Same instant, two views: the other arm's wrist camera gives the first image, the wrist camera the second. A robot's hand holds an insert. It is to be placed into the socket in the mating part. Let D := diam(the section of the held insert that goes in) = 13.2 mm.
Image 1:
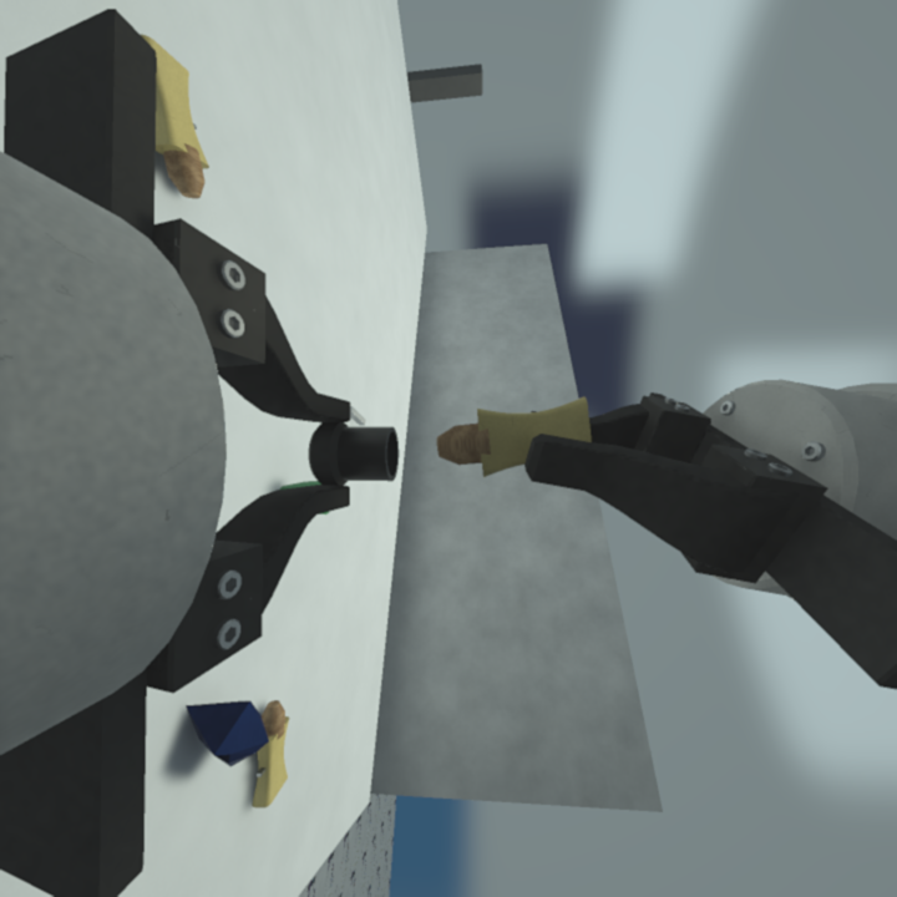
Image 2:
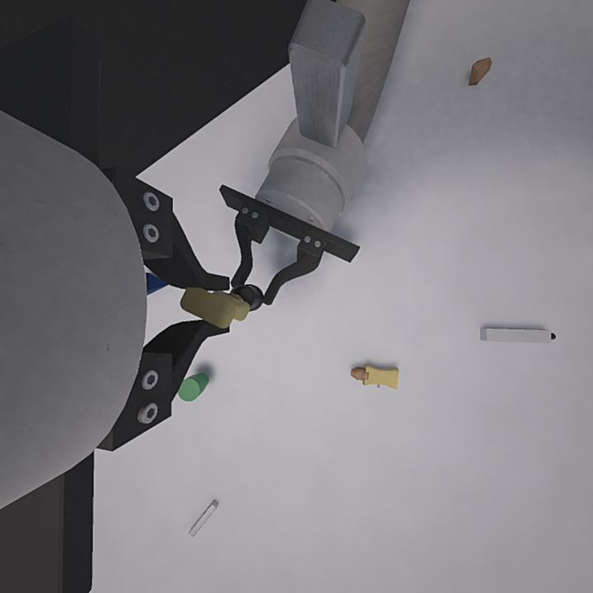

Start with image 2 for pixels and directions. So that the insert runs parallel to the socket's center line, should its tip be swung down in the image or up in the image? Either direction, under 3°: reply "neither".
neither
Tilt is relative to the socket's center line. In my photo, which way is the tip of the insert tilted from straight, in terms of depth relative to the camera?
Away from the camera
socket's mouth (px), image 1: (392, 453)
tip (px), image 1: (438, 446)
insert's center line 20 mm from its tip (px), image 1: (499, 441)
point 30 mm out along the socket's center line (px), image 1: (486, 454)
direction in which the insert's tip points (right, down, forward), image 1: [-0.99, 0.09, 0.12]
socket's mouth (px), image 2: (241, 297)
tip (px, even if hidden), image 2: (235, 304)
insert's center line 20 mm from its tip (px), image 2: (226, 305)
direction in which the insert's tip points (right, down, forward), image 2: [-0.03, 0.02, 1.00]
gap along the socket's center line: 14 mm
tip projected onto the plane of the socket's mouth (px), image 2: (242, 304)
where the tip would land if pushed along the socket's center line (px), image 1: (396, 446)
